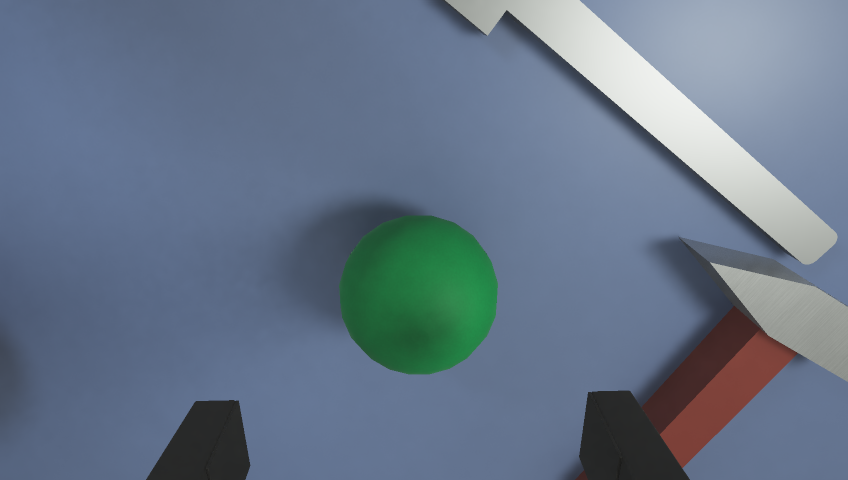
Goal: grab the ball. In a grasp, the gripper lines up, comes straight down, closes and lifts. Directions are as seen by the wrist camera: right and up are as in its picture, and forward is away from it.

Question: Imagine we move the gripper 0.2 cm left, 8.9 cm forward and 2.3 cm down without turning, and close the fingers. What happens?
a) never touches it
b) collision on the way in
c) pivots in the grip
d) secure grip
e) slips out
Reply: a

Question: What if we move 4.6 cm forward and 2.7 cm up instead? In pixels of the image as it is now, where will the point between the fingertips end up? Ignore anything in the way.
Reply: (417, 300)

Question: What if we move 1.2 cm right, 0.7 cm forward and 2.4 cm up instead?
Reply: (461, 326)
